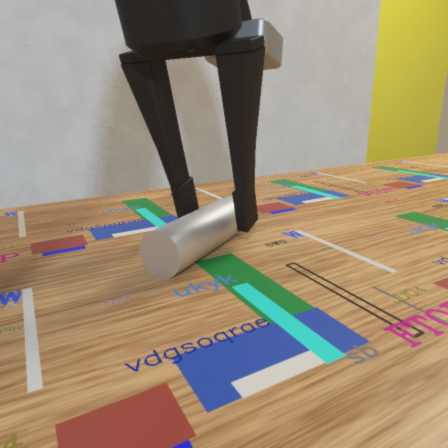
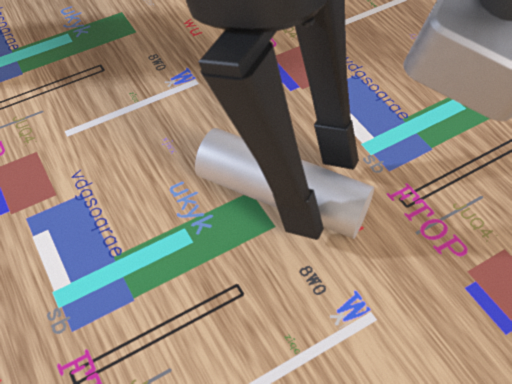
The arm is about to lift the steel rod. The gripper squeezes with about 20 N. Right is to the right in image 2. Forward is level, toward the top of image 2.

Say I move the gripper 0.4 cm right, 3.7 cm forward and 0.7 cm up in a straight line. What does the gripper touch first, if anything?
The steel rod
